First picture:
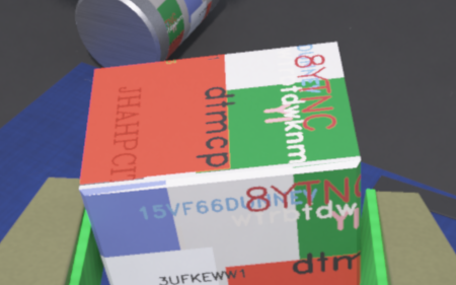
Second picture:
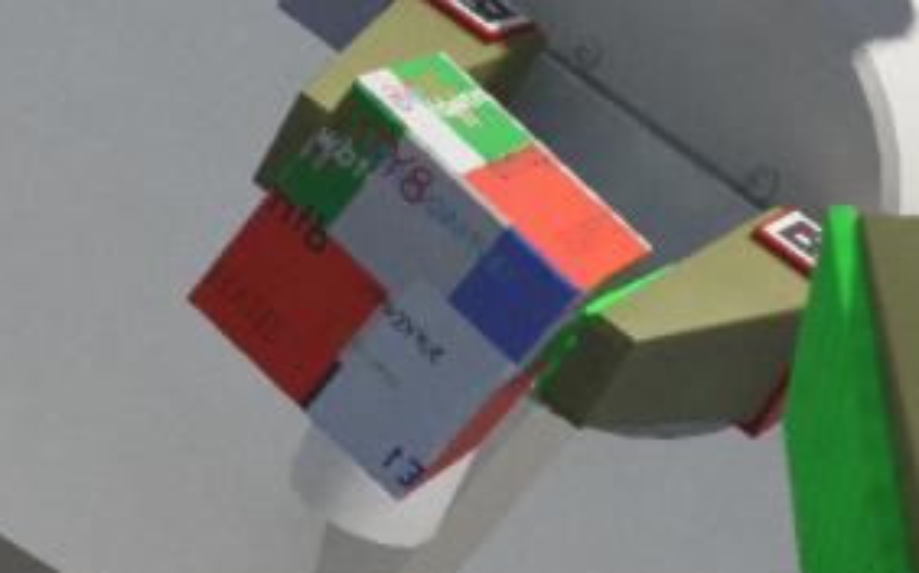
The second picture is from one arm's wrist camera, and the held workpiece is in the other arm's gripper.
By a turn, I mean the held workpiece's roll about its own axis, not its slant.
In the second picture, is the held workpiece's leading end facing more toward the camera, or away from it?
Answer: toward
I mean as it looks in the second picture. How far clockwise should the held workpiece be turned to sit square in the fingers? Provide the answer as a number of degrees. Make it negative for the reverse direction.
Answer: -8
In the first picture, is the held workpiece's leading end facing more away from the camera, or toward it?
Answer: away
